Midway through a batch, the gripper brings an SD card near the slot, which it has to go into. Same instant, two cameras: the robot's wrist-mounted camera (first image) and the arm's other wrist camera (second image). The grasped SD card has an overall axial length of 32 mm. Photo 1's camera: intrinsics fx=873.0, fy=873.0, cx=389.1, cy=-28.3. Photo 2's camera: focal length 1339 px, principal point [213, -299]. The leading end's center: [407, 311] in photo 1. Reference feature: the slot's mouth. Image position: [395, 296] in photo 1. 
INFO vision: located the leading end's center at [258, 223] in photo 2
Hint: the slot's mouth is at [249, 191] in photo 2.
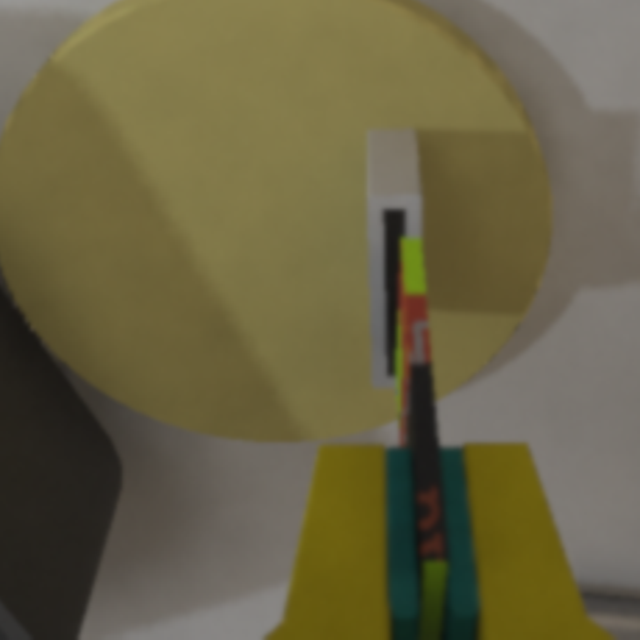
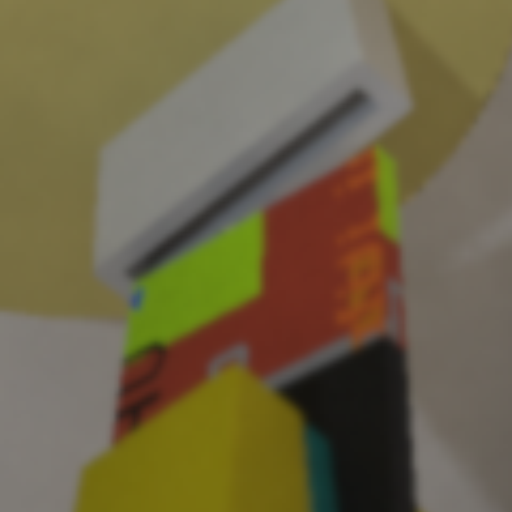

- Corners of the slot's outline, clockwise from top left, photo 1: [382, 209], [406, 208], [407, 376], [386, 377]
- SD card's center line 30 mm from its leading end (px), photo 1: [427, 609]
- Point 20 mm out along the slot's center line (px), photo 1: [402, 446]
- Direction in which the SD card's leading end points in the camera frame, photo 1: [-0.04, -0.50, 0.86]
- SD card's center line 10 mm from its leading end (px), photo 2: [253, 343]
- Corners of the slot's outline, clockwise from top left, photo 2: [122, 272], [358, 86], [381, 106], [146, 290]
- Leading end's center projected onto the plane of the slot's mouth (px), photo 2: [257, 203]
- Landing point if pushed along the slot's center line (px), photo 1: [406, 298]

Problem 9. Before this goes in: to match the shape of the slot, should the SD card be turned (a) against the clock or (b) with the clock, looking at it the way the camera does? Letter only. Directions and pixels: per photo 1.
a

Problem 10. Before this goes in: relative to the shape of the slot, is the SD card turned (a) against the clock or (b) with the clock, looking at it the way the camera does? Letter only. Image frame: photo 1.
b

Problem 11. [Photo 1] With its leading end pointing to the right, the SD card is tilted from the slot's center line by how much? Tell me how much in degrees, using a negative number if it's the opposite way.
-0.5

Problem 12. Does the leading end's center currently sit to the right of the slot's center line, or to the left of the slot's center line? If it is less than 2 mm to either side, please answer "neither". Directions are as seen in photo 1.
neither

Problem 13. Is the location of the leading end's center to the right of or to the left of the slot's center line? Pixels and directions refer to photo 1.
Right

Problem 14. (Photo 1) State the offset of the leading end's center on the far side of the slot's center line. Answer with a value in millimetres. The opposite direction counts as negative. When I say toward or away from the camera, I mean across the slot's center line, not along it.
0.4

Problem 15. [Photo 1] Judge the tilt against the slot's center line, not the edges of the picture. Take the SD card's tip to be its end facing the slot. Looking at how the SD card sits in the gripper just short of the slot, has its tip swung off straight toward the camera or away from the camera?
Its tip has swung 9.1° toward the camera.

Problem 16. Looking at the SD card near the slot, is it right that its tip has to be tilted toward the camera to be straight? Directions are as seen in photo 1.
No

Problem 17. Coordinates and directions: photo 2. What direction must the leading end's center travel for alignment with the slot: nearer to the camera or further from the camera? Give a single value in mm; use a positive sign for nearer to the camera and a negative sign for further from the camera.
1.2

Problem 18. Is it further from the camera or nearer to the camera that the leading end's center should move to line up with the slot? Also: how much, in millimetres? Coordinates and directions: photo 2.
Nearer, 1.2 mm
